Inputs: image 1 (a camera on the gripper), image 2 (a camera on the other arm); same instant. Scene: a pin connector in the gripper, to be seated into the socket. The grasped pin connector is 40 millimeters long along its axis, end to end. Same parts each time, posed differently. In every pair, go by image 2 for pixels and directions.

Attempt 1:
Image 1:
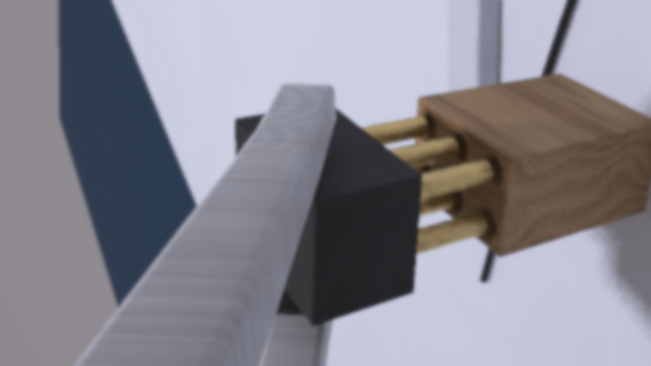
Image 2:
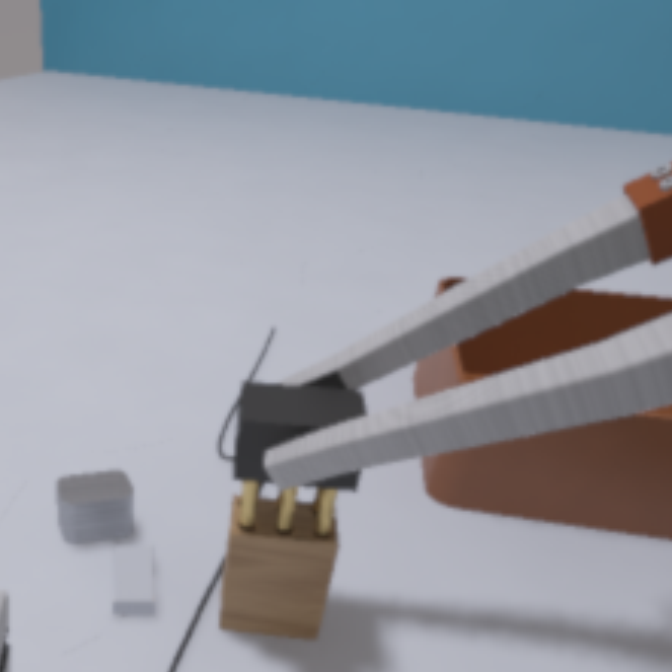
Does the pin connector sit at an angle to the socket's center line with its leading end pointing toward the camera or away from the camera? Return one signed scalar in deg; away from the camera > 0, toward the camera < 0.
0

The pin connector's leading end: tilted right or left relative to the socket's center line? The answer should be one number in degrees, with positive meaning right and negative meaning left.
0

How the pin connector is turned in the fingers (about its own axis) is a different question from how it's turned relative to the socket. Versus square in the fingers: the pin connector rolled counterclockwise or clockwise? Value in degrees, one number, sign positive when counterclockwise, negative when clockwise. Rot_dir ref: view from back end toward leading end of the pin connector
+4

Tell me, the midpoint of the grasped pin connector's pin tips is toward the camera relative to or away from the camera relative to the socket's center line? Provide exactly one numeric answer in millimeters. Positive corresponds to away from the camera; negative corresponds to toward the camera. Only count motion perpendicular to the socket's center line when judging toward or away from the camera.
+0.2

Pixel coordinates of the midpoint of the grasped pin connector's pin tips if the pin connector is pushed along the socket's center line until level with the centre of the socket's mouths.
(283,517)

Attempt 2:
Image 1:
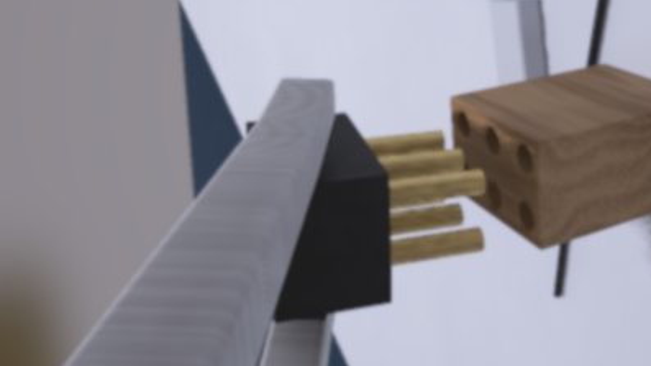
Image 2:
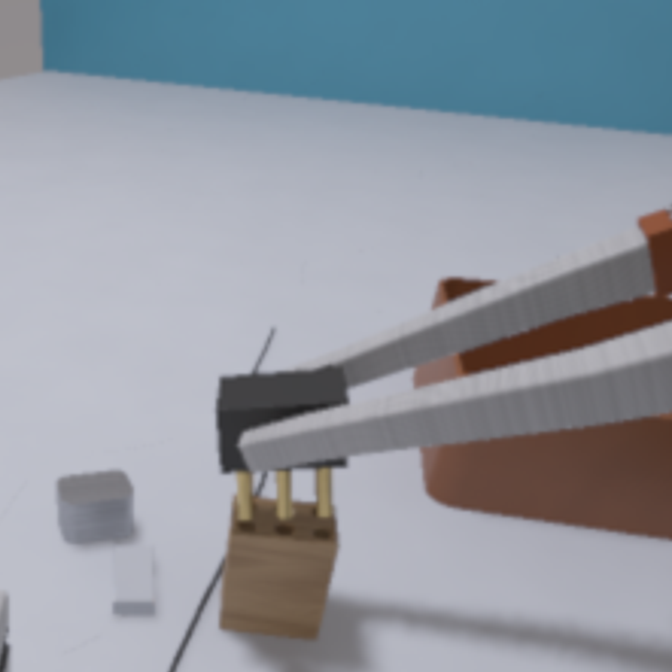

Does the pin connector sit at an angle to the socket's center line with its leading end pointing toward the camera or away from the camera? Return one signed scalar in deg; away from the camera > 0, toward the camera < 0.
-2

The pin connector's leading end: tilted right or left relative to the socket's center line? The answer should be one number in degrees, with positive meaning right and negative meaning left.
+10

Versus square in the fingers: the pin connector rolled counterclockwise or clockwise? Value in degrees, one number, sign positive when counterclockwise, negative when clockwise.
+11

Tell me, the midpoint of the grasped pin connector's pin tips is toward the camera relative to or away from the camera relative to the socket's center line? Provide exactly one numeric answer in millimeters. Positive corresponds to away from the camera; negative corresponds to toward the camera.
-2.8

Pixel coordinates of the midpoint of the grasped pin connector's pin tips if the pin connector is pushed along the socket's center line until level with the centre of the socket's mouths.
(281,522)

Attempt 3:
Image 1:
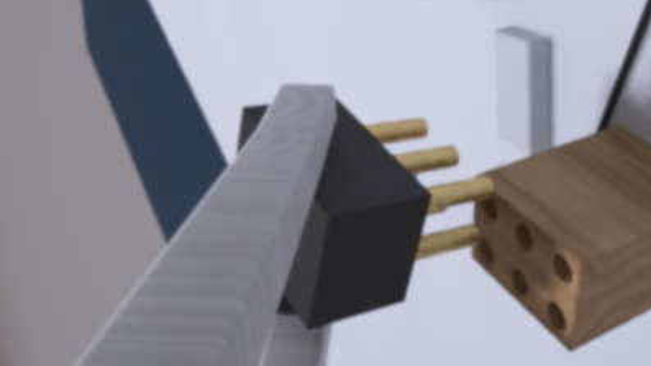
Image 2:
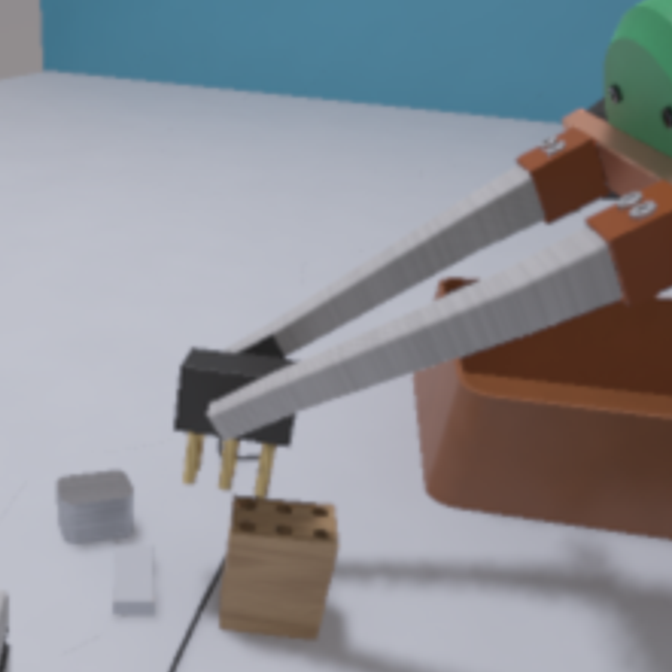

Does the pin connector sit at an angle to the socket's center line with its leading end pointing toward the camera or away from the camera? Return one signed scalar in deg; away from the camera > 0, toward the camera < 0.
-10

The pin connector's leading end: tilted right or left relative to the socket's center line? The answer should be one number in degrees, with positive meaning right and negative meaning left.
-1

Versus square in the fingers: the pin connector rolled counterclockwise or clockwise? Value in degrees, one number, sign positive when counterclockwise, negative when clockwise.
-5

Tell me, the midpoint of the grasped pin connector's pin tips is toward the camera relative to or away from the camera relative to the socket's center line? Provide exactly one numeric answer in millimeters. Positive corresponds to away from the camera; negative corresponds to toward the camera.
+9.1

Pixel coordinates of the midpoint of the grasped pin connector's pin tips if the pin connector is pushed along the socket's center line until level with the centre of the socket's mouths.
(225,494)

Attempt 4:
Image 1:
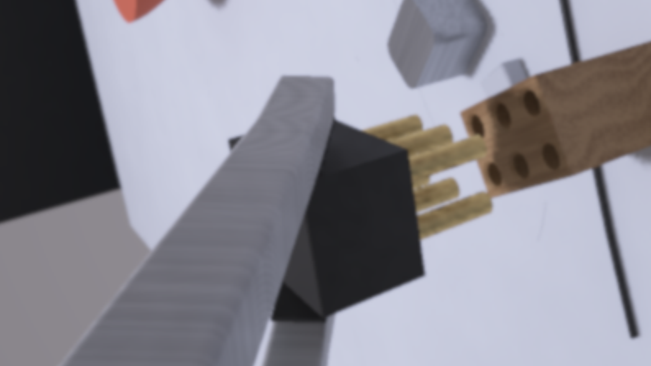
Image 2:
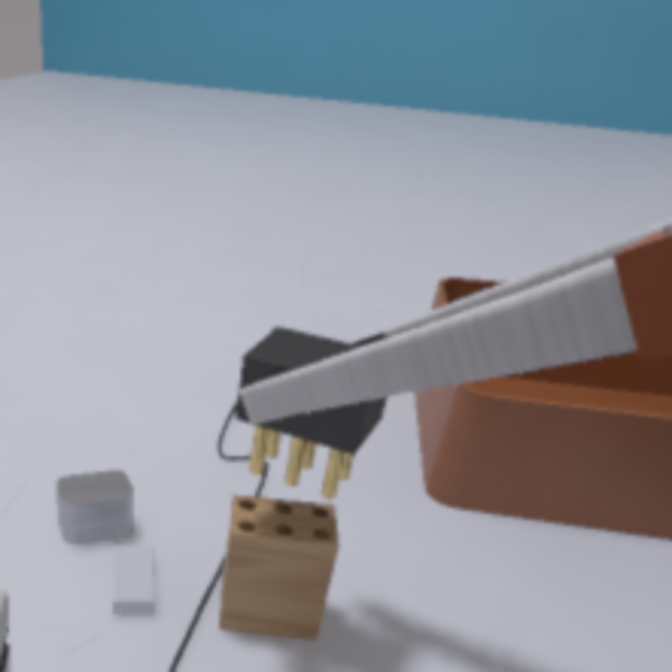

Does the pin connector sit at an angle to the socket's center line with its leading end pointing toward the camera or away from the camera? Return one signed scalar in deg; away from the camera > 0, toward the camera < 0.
0

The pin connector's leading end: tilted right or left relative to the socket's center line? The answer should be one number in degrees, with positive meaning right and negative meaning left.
0

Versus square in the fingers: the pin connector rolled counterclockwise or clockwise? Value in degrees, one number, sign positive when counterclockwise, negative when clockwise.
+15

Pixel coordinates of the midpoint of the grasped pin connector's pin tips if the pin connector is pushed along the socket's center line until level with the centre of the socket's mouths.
(290,518)

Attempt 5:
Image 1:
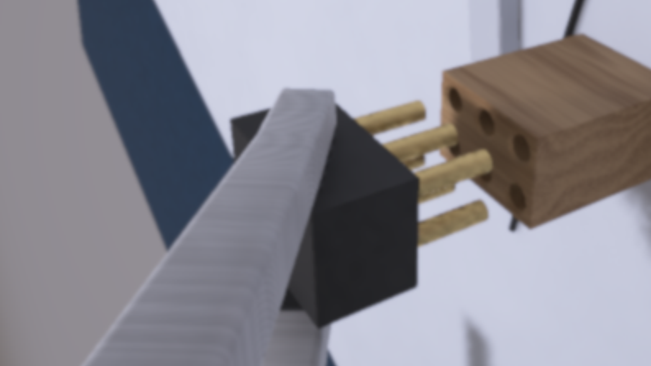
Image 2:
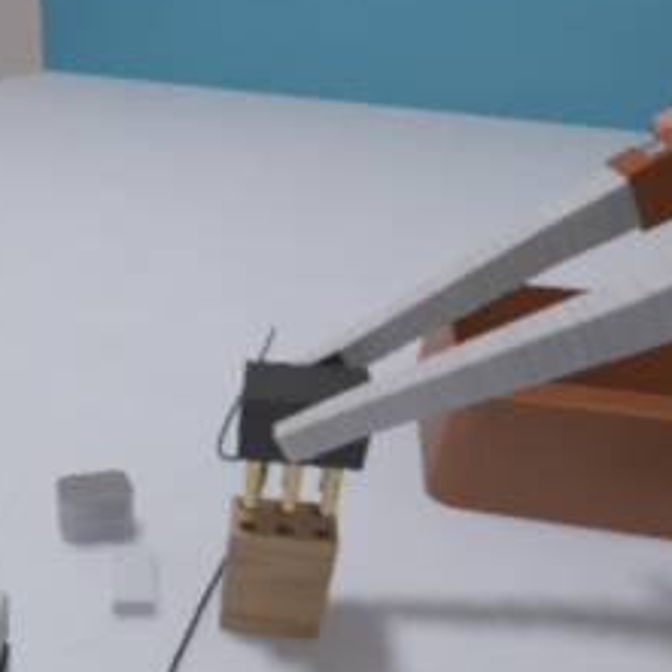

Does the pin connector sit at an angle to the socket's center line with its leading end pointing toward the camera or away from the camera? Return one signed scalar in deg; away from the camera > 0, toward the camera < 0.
0

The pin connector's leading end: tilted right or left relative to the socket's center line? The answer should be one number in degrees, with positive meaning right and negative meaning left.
0

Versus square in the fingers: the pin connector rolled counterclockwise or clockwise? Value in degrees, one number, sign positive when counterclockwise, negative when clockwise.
0

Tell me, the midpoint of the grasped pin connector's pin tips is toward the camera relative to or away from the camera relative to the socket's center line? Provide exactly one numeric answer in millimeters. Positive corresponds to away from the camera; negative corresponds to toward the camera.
0.0

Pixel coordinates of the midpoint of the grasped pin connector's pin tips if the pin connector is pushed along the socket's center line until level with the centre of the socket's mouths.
(284,517)
